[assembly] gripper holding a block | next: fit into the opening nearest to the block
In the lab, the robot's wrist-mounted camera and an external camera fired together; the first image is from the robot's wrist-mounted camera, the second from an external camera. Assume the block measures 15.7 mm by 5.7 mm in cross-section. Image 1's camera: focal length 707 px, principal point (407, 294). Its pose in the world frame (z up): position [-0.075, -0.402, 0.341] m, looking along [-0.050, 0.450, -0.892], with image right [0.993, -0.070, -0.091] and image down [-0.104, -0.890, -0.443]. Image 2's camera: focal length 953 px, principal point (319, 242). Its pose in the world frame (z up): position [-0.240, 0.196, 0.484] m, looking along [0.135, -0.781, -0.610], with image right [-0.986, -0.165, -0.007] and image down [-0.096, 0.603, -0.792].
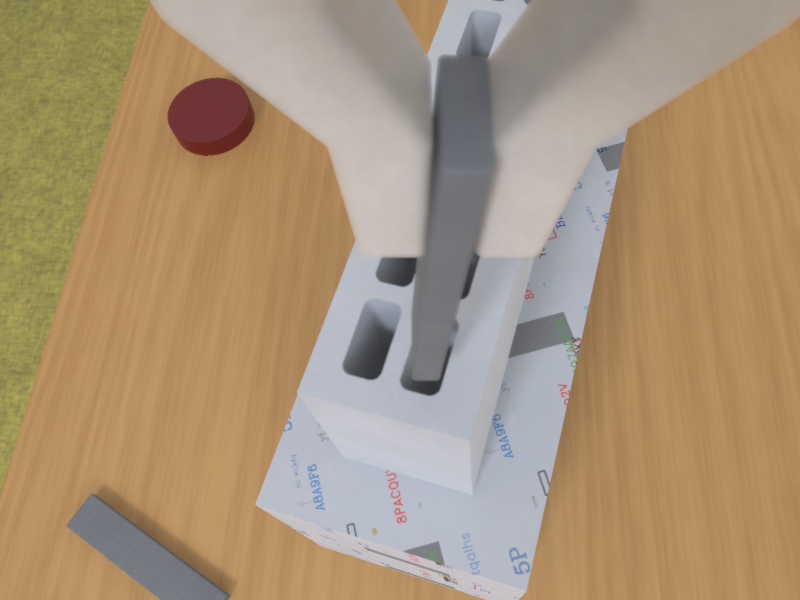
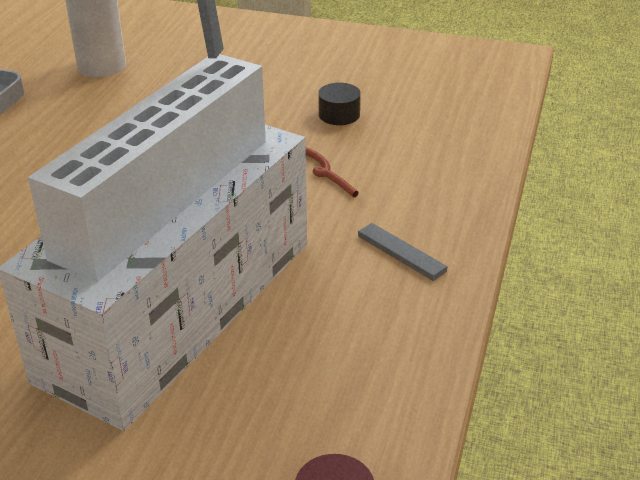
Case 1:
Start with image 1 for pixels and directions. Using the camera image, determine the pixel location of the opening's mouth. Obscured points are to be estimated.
(429, 352)
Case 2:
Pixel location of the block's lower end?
(425, 343)
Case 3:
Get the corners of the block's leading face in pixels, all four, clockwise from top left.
(411, 308), (438, 308), (440, 380), (411, 380)
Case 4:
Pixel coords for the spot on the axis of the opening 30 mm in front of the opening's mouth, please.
(419, 290)
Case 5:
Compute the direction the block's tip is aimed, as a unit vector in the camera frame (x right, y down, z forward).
[-0.04, 0.40, 0.91]
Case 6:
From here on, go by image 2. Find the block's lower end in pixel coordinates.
(216, 53)
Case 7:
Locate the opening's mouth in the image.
(215, 67)
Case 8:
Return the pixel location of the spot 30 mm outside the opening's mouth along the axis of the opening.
(212, 24)
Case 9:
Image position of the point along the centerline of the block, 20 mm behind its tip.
(210, 24)
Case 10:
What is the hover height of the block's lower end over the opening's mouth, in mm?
8.8
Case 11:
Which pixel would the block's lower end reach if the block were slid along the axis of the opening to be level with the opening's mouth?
(217, 66)
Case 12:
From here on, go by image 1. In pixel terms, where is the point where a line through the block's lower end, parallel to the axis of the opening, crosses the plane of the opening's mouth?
(428, 359)
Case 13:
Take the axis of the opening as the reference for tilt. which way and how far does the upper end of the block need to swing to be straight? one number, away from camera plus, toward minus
+4°
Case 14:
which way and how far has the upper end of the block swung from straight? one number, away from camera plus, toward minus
-4°
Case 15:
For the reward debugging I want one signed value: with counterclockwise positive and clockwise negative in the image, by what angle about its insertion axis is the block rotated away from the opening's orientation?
17°
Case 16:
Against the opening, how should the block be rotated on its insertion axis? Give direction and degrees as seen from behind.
Clockwise 17°
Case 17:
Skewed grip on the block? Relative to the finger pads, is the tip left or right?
left
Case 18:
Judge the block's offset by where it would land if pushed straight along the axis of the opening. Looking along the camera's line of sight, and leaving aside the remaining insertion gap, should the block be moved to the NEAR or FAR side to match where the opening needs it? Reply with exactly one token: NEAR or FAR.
FAR
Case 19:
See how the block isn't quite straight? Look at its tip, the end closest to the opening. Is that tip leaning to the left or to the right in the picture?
Left
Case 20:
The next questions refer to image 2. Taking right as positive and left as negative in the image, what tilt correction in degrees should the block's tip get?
-6°
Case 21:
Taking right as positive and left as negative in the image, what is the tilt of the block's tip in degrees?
6°
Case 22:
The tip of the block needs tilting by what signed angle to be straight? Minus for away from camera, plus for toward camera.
-5°
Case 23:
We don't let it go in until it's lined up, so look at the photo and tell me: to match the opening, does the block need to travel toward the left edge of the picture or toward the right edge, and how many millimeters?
Toward the left edge, 0.9 mm
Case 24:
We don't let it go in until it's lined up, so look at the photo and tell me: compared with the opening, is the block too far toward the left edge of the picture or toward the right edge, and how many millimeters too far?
Toward the right edge, 0.9 mm
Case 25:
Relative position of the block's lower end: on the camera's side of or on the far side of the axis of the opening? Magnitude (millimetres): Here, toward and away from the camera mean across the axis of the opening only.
1.3 mm to the far side
